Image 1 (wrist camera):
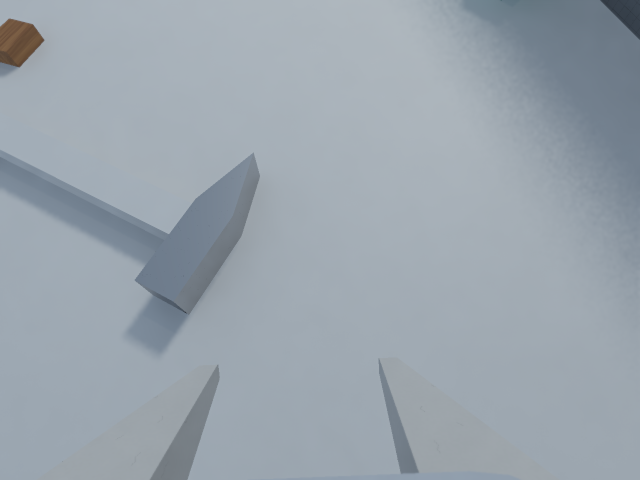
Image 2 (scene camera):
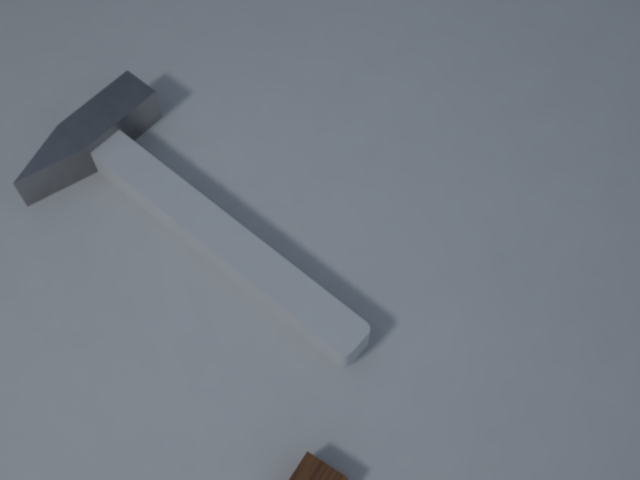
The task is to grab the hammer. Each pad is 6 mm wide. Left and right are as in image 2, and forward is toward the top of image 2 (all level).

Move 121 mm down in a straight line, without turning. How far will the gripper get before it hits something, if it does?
About 116 mm
